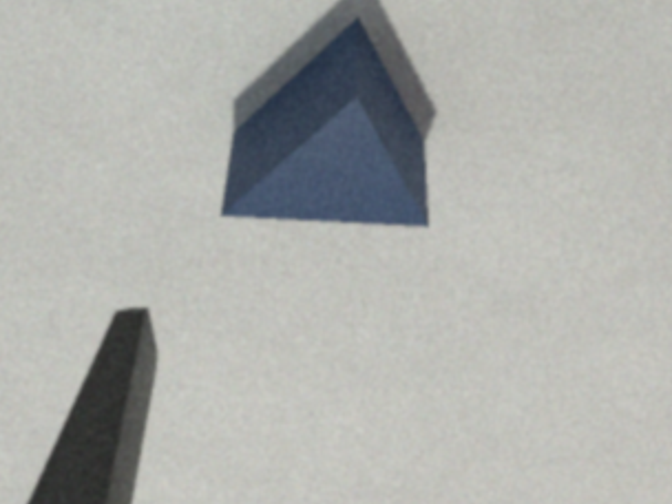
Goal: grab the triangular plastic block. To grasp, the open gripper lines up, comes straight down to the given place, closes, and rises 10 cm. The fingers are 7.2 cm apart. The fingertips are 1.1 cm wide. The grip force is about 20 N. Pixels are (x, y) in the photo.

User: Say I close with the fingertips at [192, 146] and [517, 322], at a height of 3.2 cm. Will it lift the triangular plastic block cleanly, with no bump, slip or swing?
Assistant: No.
